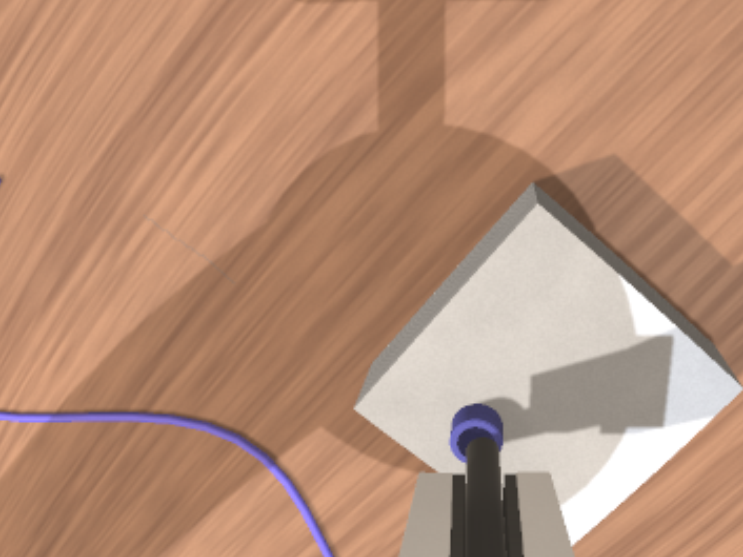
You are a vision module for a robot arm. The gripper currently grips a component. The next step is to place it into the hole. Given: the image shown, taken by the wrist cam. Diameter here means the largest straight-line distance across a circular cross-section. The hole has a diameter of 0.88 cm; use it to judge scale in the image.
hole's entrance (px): [476, 443]
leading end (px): [482, 451]
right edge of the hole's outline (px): [495, 444]
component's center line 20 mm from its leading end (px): [484, 500]
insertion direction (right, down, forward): [0.04, -0.34, 0.94]
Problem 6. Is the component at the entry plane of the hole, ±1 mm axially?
yes
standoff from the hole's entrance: 0.3 mm
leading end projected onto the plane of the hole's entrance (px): [482, 450]
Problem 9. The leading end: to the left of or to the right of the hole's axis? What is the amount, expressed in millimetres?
1.6 mm right
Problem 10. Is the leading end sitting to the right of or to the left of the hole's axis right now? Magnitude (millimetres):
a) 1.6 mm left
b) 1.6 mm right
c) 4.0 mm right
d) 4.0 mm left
b
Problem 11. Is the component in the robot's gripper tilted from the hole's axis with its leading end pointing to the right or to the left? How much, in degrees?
2.3° left
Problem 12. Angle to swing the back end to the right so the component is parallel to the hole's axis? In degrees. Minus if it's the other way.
-2.3
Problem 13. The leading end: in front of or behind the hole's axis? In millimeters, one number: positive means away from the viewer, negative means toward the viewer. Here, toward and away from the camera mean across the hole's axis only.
1.8
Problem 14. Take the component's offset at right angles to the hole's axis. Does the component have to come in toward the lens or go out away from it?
in
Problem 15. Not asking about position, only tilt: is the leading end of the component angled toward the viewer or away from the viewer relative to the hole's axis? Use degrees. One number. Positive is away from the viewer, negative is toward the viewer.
-0.8
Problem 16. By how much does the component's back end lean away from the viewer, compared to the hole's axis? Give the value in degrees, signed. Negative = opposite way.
0.8
